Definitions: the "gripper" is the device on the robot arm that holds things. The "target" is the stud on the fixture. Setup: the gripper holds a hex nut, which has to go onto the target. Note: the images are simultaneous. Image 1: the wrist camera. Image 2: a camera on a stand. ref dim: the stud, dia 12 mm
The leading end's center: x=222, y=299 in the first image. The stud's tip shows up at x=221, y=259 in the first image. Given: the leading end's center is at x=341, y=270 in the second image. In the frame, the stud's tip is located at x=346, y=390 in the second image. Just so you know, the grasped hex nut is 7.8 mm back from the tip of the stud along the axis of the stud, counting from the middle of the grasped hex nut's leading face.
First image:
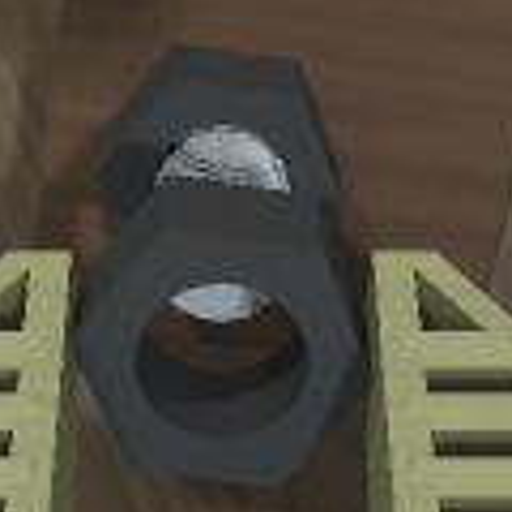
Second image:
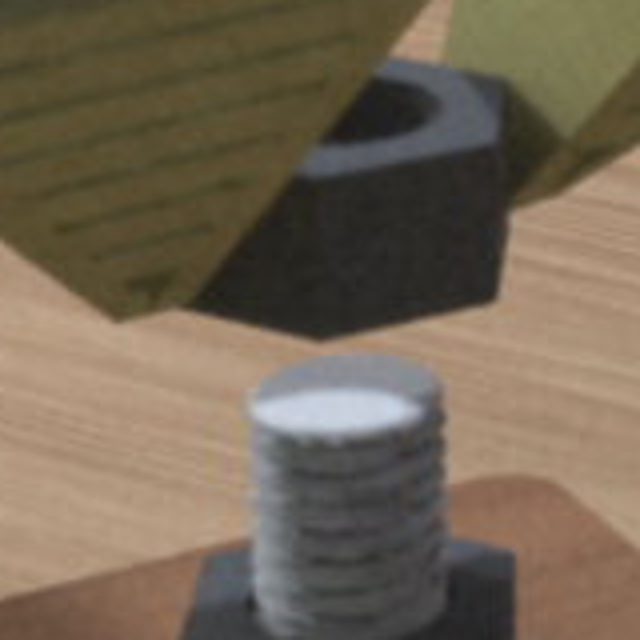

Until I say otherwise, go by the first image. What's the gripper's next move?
It's lined up and straight, so push it straight on.
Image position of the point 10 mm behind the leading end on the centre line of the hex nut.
x=222, y=362
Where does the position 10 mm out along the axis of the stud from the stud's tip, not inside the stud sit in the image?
x=222, y=315
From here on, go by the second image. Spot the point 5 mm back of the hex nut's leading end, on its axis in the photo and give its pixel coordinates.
x=339, y=192
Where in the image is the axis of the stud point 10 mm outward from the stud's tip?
x=342, y=236
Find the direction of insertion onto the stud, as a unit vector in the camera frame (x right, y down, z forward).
[-0.03, 0.96, 0.26]
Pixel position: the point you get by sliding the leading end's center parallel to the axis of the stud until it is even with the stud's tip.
x=344, y=389
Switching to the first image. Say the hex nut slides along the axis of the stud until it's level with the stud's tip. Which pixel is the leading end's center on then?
x=221, y=256
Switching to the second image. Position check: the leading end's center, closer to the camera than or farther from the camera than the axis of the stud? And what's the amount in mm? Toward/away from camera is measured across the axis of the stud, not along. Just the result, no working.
0 mm
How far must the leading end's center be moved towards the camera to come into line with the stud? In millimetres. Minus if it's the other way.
0
